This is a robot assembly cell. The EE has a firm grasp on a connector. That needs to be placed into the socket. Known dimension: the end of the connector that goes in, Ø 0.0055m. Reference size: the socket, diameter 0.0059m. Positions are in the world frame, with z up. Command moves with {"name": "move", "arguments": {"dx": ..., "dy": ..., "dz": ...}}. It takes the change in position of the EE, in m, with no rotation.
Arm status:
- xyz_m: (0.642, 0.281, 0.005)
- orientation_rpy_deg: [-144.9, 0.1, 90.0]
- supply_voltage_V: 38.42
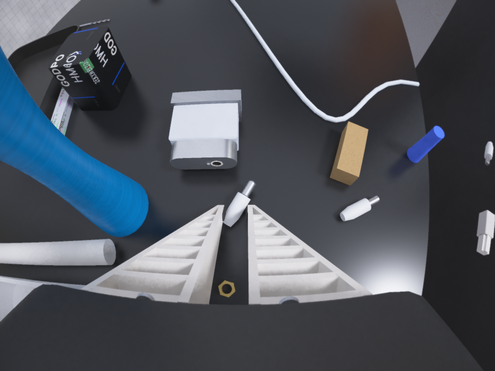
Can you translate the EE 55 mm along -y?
{"name": "move", "arguments": {"dx": 0.000, "dy": -0.055, "dz": 0.000}}
